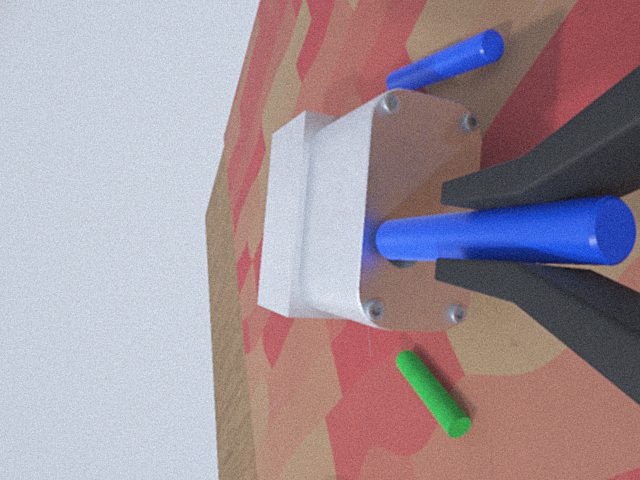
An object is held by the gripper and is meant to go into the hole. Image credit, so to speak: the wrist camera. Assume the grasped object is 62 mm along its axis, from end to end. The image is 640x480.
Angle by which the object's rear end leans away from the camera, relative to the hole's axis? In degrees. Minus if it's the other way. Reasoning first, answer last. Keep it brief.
If it were straight, the object would be seen about 32° from end-on
It's seen about 32° from end-on
Its rear end leans 32 - 32 = 0°
Final answer: 0
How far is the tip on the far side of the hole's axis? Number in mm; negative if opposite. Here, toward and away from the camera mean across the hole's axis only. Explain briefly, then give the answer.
Tip at (391, 239), hole at (403, 244)
Gap along the axis ≈ 2.4 mm
Pushed straight in, it lands at (387, 239)
Its miss has a component of 16.3 px nearer to the camera
Scale that way ≈ 3.11 px/mm
Offset = 16.3 / 3.11 = 5.2 mm
Final answer: -5.2
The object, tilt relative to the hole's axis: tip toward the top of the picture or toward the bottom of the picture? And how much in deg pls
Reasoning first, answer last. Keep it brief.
Tip at (391, 239)
50 mm back along its center line: (549, 233)
If it were straight, that would be at (547, 236)
The difference has a component of 3.3 px toward the top of the picture
At about 5.84 px/mm, that's 3.3 / 5.84 = 0.6 mm
Its rear end leans asin(0.6 / 50) = 1° that way, so its tip points toward the bottom of the picture
Final answer: down, 1°
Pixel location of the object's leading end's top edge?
(391, 222)
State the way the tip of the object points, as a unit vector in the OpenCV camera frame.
[-0.40, 0.02, 0.92]
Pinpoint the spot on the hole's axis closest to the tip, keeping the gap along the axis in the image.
(408, 244)
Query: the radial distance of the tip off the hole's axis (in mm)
5.4 mm
